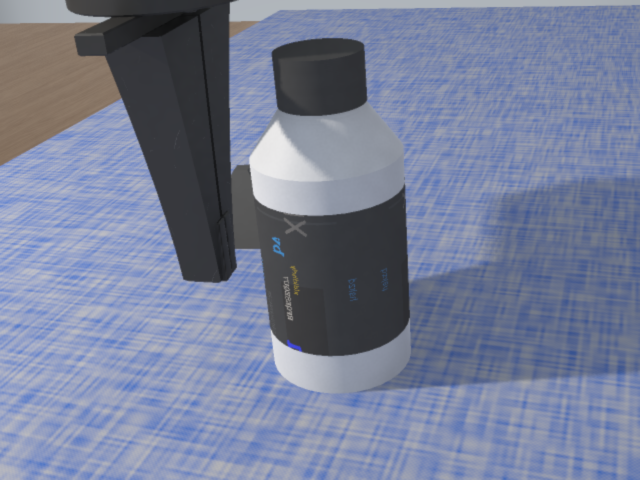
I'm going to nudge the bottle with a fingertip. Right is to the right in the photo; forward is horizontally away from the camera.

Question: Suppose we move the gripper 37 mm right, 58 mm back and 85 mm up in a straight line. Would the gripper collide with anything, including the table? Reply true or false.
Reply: true
